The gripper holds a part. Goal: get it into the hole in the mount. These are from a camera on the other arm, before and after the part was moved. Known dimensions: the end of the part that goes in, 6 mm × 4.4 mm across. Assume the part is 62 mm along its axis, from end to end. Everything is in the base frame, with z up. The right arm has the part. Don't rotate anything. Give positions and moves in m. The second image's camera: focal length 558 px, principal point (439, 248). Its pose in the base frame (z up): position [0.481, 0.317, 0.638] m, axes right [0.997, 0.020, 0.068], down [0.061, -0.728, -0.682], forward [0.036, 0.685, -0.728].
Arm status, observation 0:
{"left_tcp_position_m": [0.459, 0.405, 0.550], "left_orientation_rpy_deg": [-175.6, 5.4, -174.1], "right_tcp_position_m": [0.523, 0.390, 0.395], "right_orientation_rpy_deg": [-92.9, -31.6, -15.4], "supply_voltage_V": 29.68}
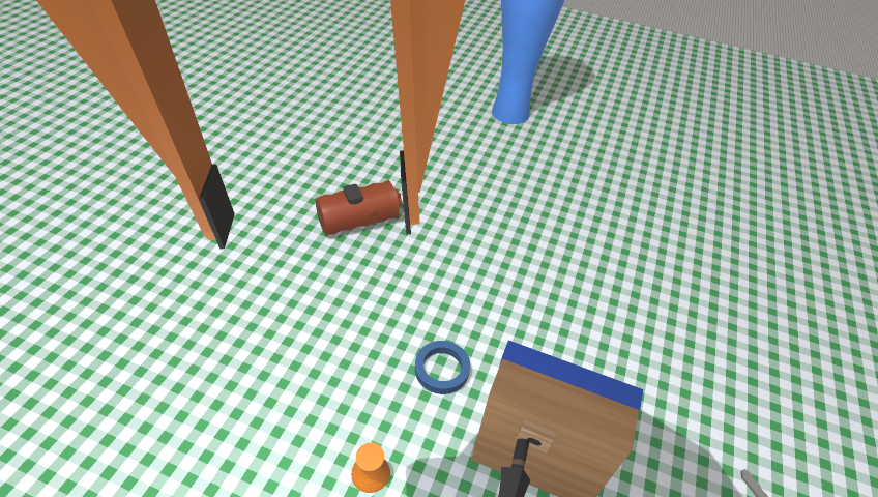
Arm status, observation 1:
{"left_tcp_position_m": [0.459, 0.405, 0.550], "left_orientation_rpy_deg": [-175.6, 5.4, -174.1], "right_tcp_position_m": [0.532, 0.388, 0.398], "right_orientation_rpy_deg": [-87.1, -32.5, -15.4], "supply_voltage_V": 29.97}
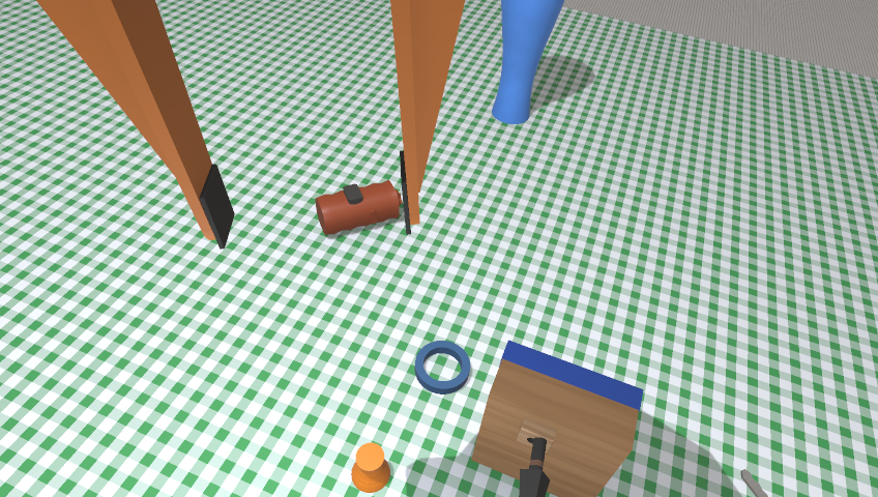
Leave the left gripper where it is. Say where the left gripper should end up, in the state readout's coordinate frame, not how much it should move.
[0.459, 0.405, 0.550]
